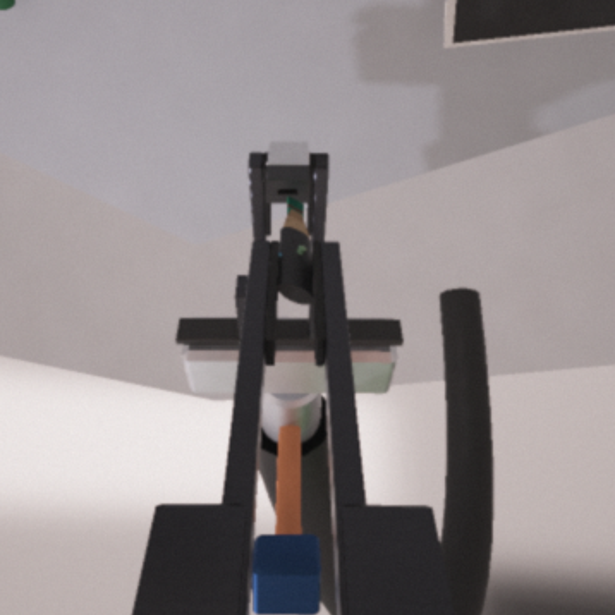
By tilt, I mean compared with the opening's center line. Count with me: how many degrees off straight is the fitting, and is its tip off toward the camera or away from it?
6 degrees, away from the camera.
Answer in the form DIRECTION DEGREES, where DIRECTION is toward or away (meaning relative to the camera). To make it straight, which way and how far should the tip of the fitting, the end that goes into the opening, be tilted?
toward 6
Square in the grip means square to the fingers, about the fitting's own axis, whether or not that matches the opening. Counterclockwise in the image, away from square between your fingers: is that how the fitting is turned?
No
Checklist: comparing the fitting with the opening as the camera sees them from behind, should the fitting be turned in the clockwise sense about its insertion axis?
No
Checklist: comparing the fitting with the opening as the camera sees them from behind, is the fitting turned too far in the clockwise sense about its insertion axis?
Yes
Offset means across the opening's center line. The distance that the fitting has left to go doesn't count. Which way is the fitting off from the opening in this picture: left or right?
right
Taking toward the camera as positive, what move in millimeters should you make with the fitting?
2 mm
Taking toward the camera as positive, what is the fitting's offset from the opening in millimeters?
-2 mm
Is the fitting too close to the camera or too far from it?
Too far
